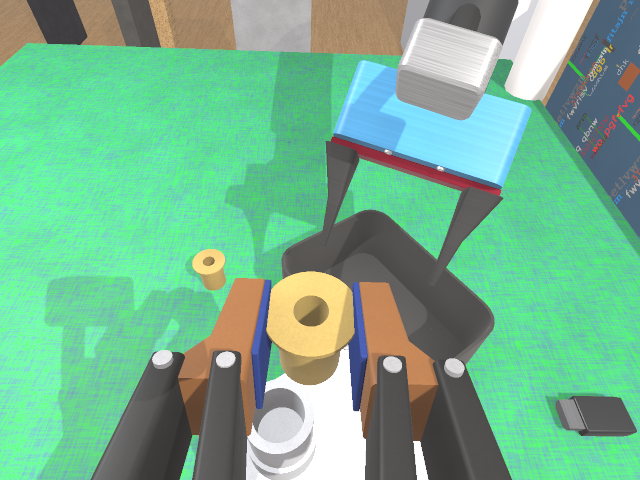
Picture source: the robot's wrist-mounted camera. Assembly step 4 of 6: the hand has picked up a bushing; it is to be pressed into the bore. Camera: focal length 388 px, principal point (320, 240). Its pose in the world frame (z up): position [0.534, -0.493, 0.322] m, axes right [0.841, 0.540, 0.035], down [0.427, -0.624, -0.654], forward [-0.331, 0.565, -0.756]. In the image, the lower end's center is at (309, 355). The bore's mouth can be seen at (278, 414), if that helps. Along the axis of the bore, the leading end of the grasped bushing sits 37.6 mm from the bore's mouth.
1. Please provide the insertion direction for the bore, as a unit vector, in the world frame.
[0.00, 0.00, -1.00]

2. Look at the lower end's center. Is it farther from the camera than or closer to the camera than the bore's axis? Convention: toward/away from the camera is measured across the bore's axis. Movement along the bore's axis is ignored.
farther

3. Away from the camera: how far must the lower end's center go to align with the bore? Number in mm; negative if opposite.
-8.3

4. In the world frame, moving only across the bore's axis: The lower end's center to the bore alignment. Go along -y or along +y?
-y

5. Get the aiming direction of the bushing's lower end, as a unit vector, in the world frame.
[0.00, 0.00, -1.00]

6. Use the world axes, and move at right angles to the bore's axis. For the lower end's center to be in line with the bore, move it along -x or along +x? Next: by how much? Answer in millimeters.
-x, 5.4 mm

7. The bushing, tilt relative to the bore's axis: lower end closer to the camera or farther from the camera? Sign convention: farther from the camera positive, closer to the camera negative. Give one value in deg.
0.0

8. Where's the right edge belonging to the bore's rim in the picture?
(304, 412)

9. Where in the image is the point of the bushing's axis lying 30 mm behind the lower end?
(311, 314)

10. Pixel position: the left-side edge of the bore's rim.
(252, 416)

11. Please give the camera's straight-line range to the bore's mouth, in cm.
18.3 cm

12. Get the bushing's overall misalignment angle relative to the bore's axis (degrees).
0.0°
